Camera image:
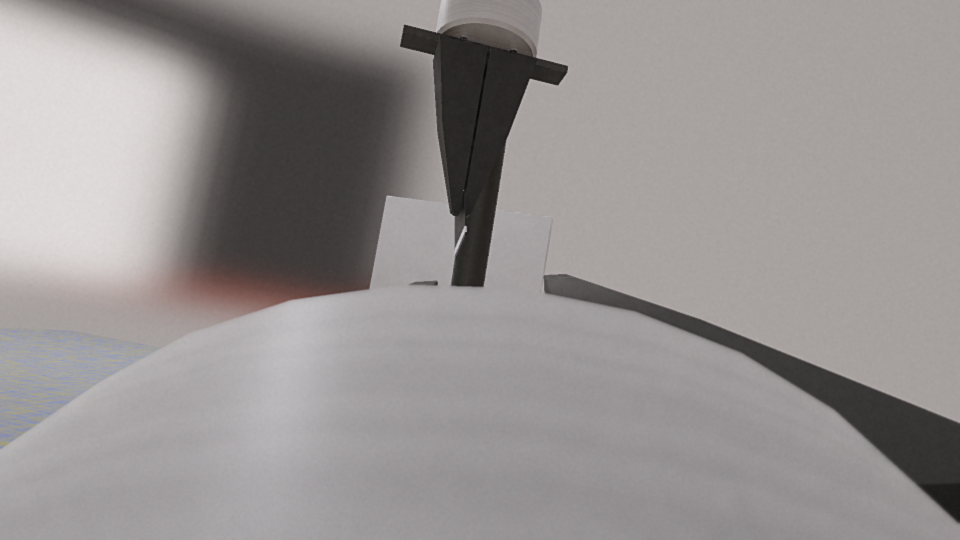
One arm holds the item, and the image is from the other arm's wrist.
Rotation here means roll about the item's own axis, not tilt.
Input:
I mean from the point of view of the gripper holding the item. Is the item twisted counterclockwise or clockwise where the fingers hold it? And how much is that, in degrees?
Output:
counterclockwise, 5°
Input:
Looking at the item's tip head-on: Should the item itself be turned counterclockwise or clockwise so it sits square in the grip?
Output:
counterclockwise
